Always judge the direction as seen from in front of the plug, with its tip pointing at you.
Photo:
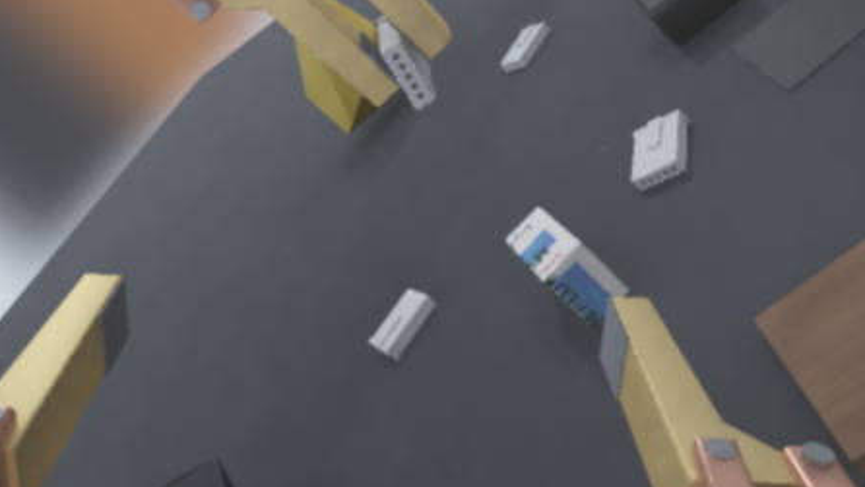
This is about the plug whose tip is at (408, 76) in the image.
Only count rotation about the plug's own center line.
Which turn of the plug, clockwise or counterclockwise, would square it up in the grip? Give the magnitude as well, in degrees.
counterclockwise, 13°

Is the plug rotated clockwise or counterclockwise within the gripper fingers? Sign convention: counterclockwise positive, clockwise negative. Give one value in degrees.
-13
